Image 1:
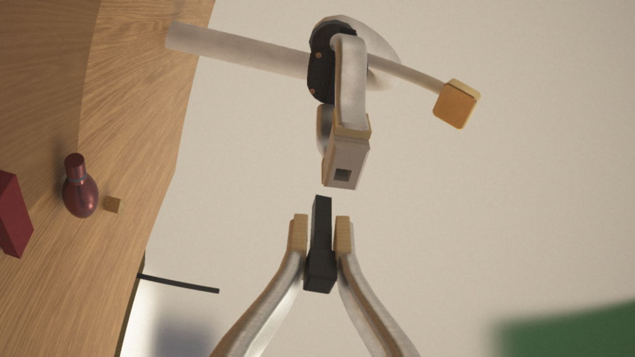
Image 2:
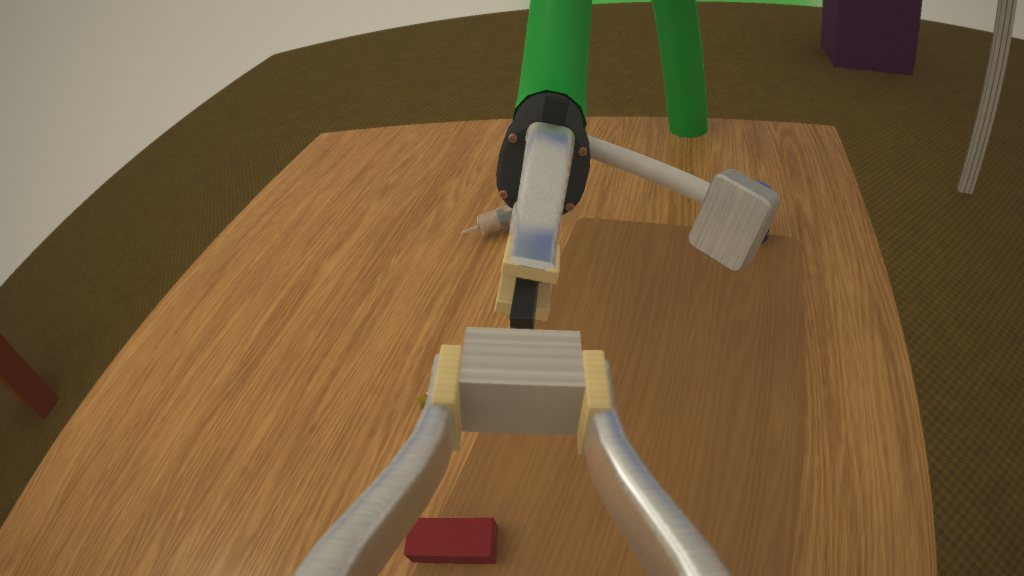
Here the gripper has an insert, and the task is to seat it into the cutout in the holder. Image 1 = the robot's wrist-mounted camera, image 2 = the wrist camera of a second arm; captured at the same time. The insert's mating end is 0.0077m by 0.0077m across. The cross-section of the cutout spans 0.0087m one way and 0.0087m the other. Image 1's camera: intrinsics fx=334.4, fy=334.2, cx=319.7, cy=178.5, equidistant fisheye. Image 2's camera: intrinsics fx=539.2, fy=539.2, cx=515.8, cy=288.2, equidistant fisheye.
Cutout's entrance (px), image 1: [342, 175]
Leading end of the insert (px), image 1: [321, 201]
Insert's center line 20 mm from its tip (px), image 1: [321, 231]
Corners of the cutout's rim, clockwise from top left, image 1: [336, 168], [352, 170], [348, 182], [333, 180]
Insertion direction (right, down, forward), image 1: [0.00, -0.67, 0.75]
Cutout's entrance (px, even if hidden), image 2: [508, 353]
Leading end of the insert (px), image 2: [521, 326]
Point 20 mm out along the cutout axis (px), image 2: [510, 309]
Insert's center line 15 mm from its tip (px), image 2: [525, 300]
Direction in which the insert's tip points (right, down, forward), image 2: [-0.09, 0.57, -0.82]
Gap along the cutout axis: 25.9 mm
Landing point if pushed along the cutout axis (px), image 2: [520, 382]
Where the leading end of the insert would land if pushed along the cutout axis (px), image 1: [321, 167]
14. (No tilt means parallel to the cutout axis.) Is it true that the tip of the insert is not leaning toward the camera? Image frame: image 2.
No
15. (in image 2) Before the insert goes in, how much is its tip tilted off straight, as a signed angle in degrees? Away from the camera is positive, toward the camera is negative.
-2°
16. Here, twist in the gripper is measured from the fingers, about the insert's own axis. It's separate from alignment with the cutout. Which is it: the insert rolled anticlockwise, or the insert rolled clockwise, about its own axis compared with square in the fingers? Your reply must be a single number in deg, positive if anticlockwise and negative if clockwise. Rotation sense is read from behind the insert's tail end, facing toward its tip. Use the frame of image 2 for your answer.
-12
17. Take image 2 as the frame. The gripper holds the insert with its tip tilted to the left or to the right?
The tip is tilted to the left.
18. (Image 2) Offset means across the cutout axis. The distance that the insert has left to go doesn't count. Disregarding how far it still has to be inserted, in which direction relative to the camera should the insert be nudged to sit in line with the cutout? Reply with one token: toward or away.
toward
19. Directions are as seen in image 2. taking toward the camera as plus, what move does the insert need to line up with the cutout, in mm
+12.3 mm
